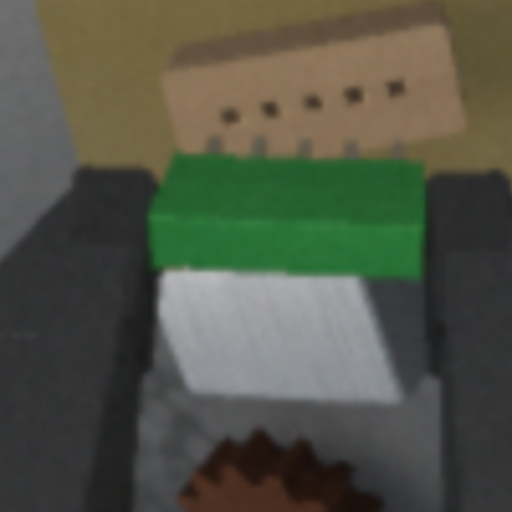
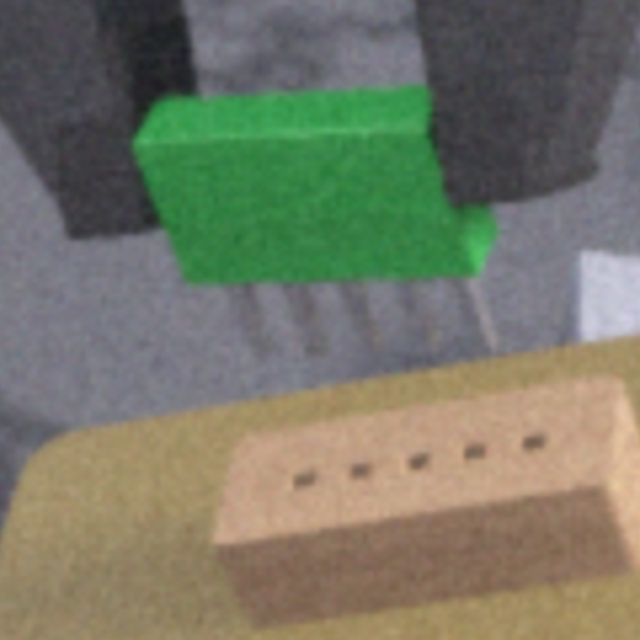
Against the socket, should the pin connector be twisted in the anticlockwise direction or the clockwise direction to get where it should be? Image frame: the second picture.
anticlockwise
